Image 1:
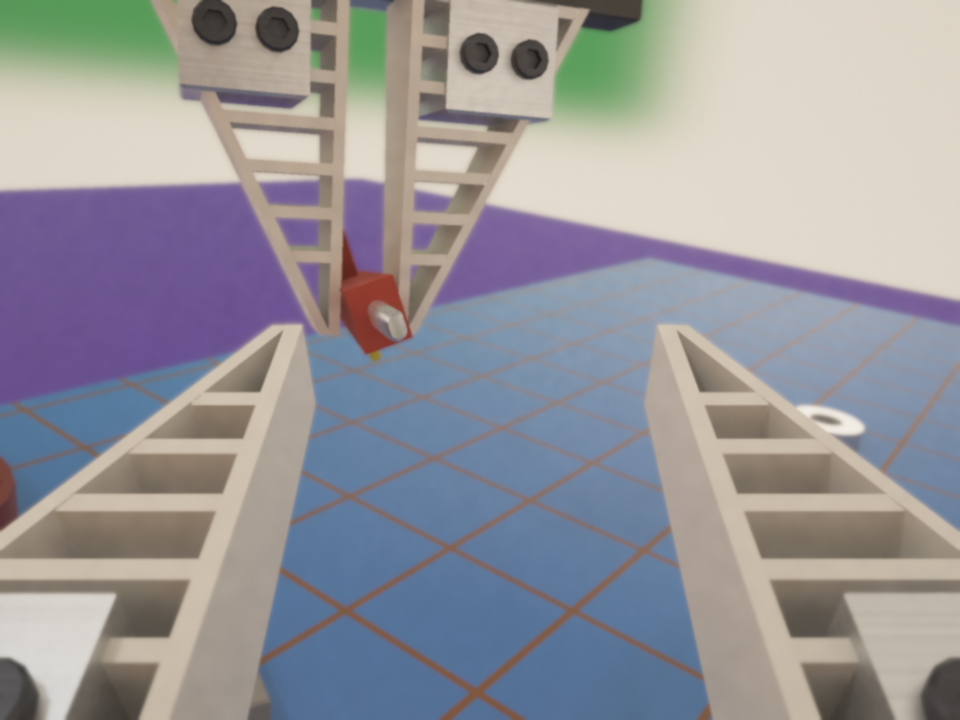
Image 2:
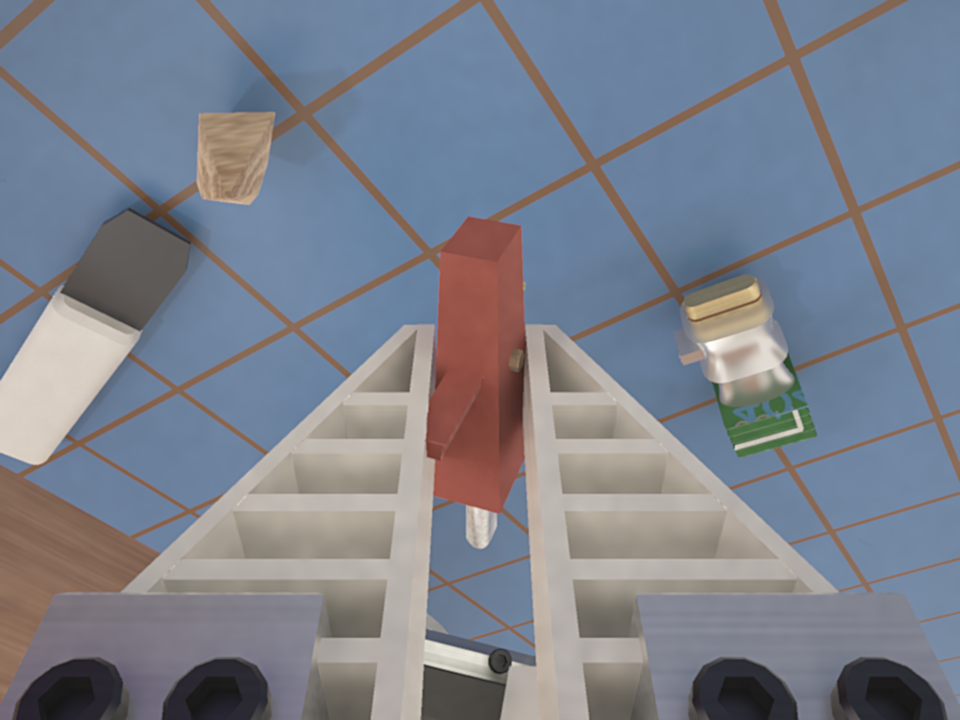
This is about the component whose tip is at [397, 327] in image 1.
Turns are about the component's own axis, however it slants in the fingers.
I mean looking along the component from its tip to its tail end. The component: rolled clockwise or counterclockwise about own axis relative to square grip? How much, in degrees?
20° counterclockwise
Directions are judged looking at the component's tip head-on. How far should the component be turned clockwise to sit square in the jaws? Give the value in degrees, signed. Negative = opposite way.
20
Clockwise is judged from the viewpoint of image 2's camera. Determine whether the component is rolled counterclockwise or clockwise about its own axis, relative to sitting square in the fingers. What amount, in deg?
20° clockwise
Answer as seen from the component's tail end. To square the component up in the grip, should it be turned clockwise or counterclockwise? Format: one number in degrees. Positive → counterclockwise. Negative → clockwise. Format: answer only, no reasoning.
20
